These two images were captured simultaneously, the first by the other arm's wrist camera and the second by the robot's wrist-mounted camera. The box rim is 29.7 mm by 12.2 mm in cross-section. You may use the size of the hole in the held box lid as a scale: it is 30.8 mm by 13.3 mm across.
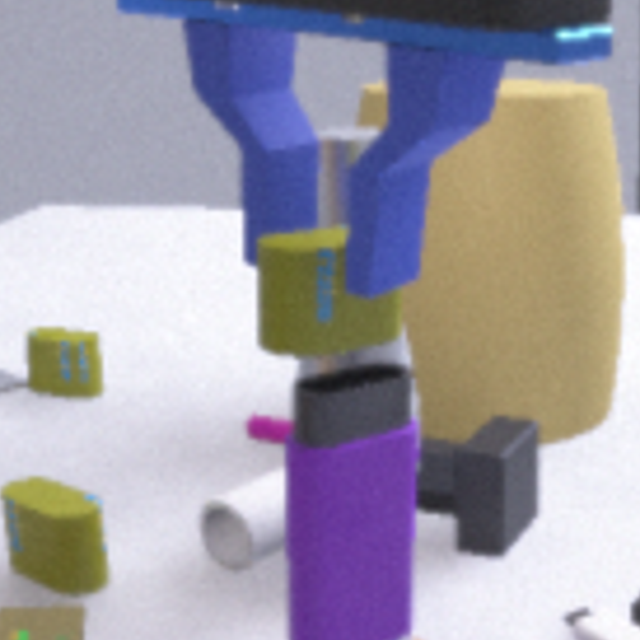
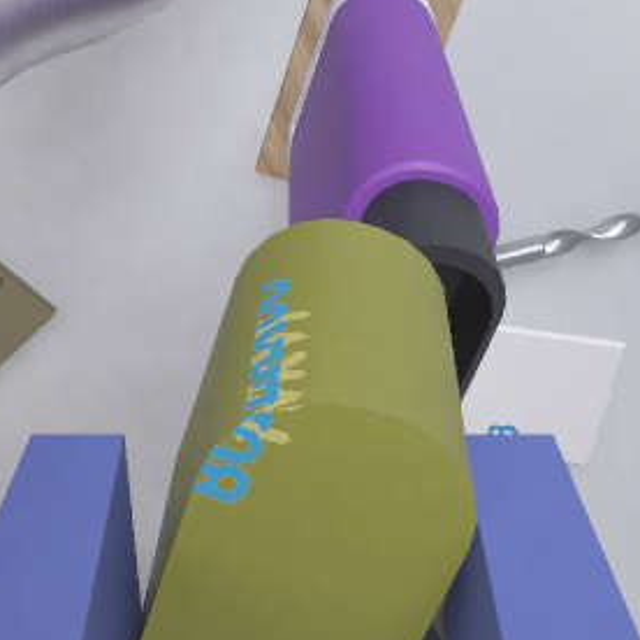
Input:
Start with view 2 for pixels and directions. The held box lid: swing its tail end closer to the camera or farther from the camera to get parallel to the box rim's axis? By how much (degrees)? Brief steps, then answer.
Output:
Leading end at [303, 399]
20 mm back along its center line: [291, 576]
If it were straight, that would be at [305, 584]
The difference has a component of 8.6 px closer to the camera
At about 10.56 px/mm, that's 8.6 / 10.56 = 0.8 mm
Its tail end leans asin(0.8 / 20) = 2° that way, so its leading end points farther from the camera
Final answer: 2° farther
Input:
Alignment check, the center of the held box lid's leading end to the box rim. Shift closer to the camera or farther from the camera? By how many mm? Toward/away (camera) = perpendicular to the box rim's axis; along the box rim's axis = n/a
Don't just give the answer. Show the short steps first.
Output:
View 2: leading end at [303, 399], box rim at [400, 384]
View 1: leading end at [330, 341], box rim at [353, 378]
Let g be the gap along the axis, d the offset away from view 2's camera, and s the offset to the right in view 2
s ≈ -8.5 mm
In view 2 it looks 0.2 mm out along the axis: 0.62 g + 0.79 d + 0.05 s = 0.2
In view 1 it looks 8.1 mm out along the axis: 0.93 g - 0.3 d - 0.19 s = 8.1
Solving: g = 5.8 mm, d = -3.7 mm
Final answer: 3.7 mm farther
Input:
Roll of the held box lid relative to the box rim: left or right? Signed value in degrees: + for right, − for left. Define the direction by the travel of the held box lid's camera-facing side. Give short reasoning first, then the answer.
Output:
Across its leading end, its midline runs from [204, 370] to [400, 426]
Matched to the box rim, that would run from [204, 371] to [400, 426]
So it's rolled about 0°
Final answer: 0
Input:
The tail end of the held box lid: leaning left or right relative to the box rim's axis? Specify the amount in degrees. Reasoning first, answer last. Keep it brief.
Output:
Leading end at [303, 399]
20 mm back along its center line: [291, 576]
If it were straight, that would be at [305, 584]
The difference has a component of 12.5 px left
At about 14.65 px/mm, that's 12.5 / 14.65 = 0.9 mm
Its tail end leans asin(0.9 / 20) = 3° that way, so its leading end points right
Final answer: 3° left
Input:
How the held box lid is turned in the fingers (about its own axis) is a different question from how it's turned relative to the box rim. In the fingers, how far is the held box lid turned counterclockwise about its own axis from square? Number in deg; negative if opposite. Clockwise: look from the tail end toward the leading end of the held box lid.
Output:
-17
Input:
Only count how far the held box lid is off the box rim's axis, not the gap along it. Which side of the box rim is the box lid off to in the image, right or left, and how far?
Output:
Left, 8.5 mm
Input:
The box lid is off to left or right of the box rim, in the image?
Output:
Left
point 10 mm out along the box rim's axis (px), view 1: [354, 335]
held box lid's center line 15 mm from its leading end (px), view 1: [331, 276]
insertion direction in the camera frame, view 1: [-0.08, 0.97, 0.23]
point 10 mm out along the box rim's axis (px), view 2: [410, 459]
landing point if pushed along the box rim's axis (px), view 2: [303, 358]
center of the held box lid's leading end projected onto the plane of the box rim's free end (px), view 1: [330, 365]
